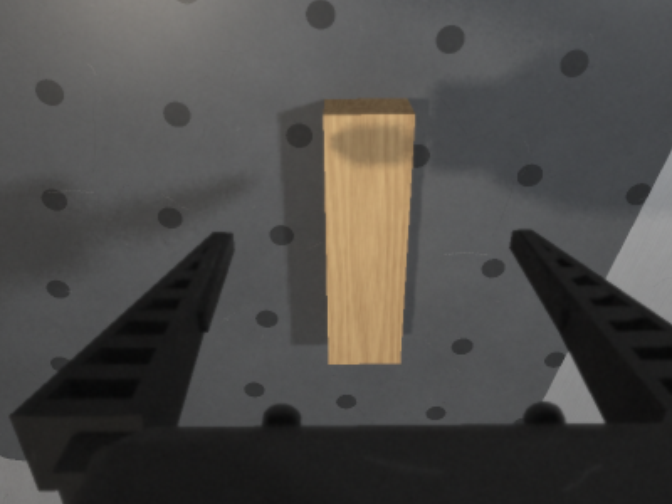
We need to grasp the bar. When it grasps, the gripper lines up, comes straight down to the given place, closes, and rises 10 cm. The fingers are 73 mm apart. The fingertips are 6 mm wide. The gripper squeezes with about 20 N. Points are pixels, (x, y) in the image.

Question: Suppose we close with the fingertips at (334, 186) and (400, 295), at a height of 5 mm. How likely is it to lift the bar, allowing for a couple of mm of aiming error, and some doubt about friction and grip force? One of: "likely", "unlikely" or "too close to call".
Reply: unlikely
